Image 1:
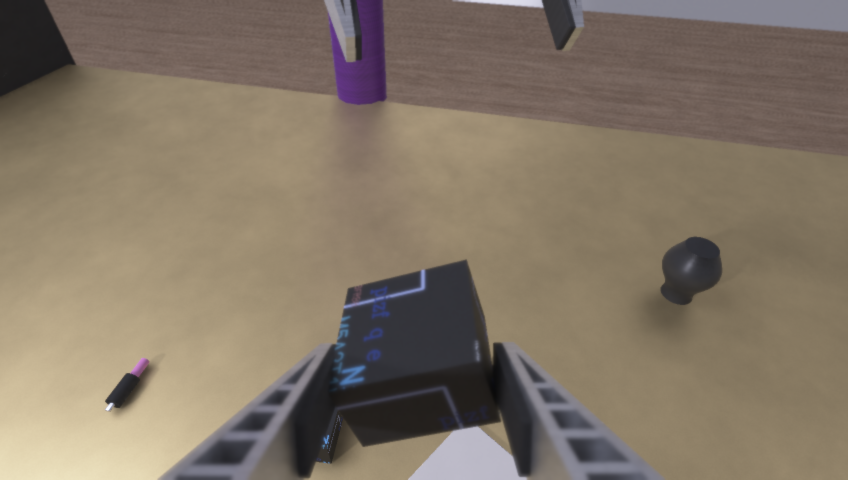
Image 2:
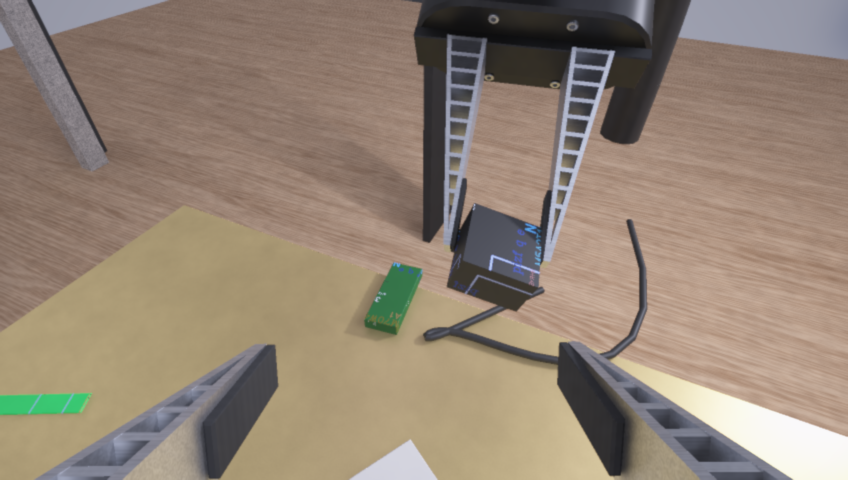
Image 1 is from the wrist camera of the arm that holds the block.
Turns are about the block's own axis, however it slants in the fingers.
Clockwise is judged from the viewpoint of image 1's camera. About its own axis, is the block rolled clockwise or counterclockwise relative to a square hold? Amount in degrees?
Counterclockwise, 16 degrees

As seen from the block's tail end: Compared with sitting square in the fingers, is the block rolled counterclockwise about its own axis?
Yes
